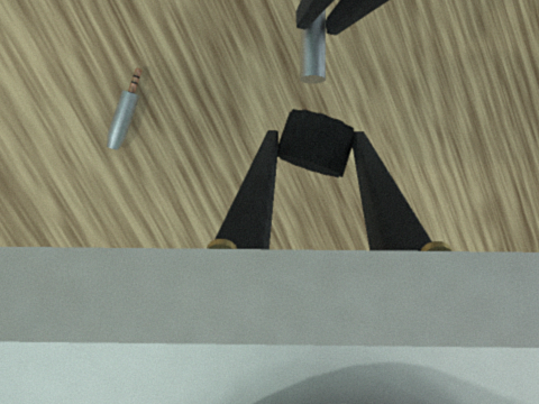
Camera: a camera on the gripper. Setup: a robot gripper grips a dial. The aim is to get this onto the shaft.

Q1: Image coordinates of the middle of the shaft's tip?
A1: x=312, y=79
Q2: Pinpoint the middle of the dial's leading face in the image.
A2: x=322, y=122
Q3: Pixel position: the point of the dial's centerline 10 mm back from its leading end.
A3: x=313, y=152
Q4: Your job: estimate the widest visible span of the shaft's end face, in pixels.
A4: 26
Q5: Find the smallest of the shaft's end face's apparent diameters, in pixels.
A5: 8
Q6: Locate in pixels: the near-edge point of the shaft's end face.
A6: x=312, y=75
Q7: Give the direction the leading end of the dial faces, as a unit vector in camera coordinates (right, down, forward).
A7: [0.31, -0.94, 0.16]
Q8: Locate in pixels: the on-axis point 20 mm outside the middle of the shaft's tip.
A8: x=312, y=140
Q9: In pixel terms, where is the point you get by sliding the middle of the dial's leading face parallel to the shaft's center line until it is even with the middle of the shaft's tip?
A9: x=322, y=80
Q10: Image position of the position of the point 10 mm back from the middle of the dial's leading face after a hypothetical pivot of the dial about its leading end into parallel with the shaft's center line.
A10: x=322, y=153
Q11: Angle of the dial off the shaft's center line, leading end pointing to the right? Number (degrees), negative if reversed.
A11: 18
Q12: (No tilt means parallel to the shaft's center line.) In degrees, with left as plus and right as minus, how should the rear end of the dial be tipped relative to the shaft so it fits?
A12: -18°
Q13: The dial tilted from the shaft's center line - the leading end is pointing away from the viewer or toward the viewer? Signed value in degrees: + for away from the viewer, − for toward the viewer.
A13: 0
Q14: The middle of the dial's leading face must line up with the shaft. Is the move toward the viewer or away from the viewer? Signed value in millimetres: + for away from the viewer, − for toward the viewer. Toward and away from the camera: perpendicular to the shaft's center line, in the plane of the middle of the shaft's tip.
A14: -1.0
